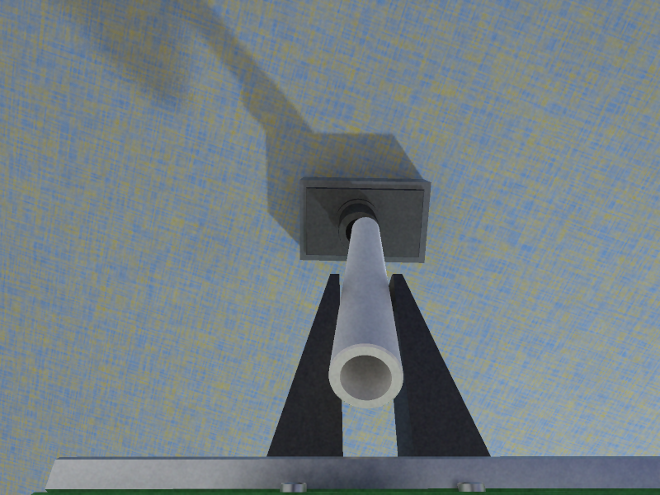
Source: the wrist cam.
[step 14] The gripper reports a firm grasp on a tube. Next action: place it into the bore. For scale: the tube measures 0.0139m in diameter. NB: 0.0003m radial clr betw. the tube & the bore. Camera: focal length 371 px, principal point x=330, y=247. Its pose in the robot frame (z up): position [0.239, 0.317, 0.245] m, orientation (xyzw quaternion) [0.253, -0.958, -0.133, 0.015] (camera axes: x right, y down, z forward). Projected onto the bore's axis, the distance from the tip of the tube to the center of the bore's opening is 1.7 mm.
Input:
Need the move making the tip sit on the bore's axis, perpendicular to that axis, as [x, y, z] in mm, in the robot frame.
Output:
[1.9, 2.6, 0.0]

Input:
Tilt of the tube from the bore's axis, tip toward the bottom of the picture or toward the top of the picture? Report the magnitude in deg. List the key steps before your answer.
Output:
Tip at x=365, y=230
50 mm back along its center line: x=365, y=259
If it were straight, that would be at x=372, y=259
The difference has a component of 0.0 px toward the top of the picture
At about 2.52 px/mm, that's 0.0 / 2.52 = 0.0 mm
Its back end leans asin(0.0 / 50) = 0° that way
Answer: 0 degrees

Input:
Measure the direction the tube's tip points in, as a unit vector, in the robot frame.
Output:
[-0.05, -0.03, -1.00]

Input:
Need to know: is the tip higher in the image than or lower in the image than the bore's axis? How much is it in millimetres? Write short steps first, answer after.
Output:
Tip at x=365, y=230, bore at x=359, y=232
Gap along the axis ≈ 1.7 mm
Pushed straight in, it lands at x=365, y=229
Its miss has a component of 2.6 px toward the top of the picture
Scale that way ≈ 1.9 px/mm
Offset = 2.6 / 1.9 = 1.4 mm
Answer: 1.4 mm higher

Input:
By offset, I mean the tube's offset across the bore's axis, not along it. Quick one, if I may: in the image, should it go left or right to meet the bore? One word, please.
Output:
left

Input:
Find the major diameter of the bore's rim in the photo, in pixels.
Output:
28

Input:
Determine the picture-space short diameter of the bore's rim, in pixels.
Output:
27

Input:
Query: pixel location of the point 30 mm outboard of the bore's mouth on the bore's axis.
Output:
x=362, y=247

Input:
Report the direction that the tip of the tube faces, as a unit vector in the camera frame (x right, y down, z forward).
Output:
[0.09, -0.26, 0.96]

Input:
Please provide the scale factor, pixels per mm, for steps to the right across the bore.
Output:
1.9
